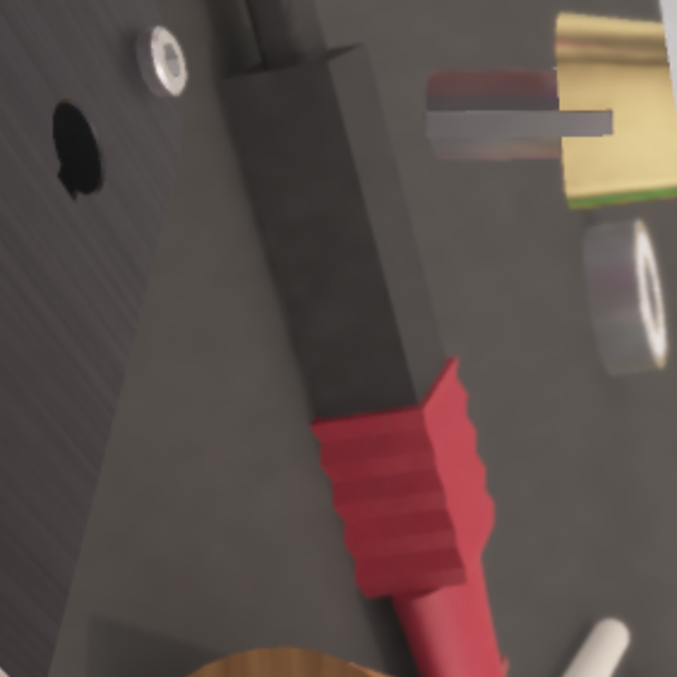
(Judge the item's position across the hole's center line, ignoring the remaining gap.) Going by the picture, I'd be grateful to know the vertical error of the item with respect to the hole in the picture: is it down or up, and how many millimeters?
Down, 1.4 mm

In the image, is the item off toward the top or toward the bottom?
Bottom

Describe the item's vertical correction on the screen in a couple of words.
Move it up

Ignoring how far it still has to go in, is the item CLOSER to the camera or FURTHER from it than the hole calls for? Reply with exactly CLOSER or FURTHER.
CLOSER

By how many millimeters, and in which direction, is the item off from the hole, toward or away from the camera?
1.8 mm toward the camera

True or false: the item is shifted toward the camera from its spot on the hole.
True

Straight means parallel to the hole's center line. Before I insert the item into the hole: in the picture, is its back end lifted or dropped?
Dropped

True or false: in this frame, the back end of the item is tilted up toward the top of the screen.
False

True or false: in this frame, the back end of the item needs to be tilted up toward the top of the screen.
True
